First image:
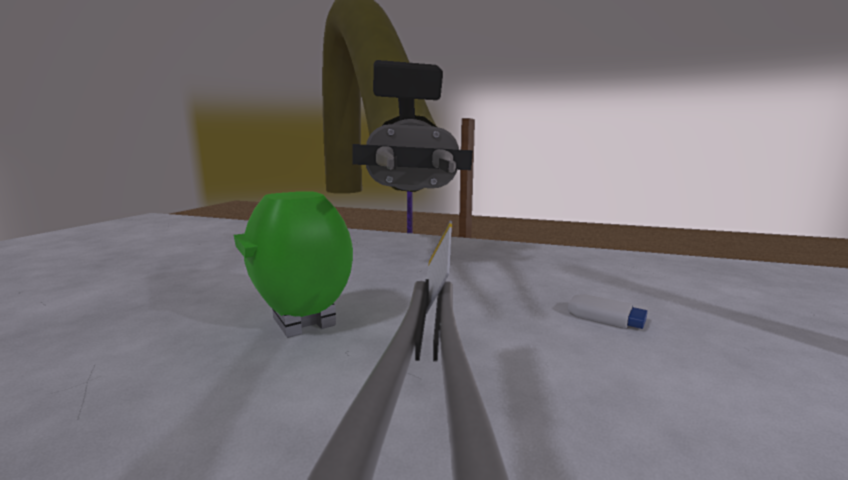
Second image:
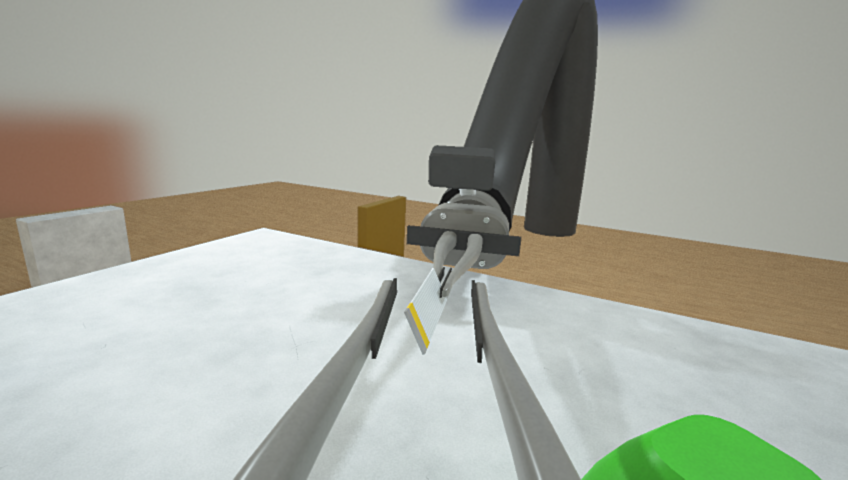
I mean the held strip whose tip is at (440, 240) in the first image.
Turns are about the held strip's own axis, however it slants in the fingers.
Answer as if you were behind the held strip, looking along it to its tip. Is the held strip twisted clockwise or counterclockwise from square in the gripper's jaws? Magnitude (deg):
clockwise, 27 degrees
